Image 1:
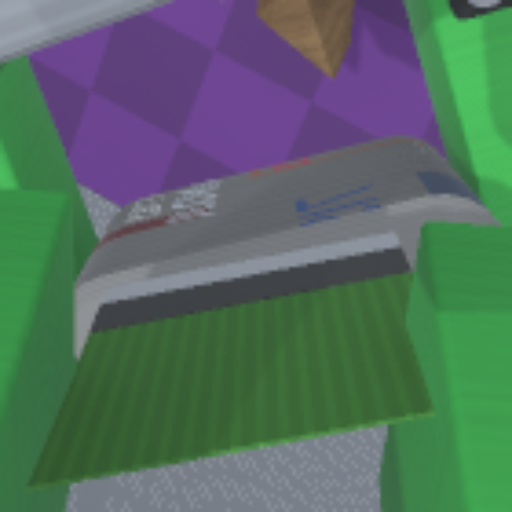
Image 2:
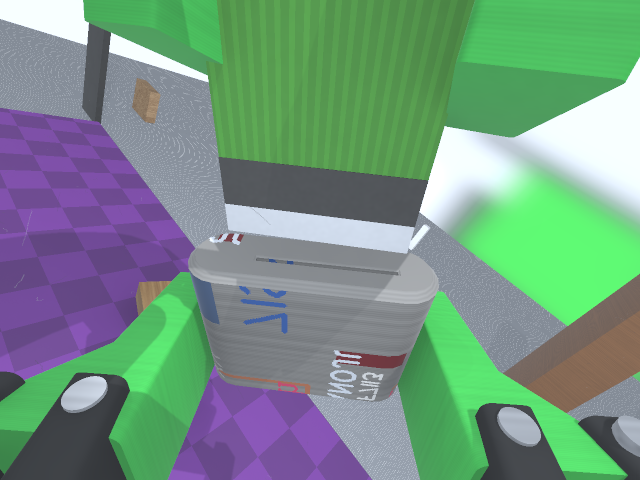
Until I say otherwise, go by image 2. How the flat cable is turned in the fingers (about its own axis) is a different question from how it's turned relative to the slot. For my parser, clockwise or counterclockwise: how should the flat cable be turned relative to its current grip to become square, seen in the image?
clockwise

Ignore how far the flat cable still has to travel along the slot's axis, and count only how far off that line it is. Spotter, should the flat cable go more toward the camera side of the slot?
No

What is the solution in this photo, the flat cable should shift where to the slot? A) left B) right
B

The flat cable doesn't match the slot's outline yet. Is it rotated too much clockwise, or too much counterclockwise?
It's rotated too much clockwise.
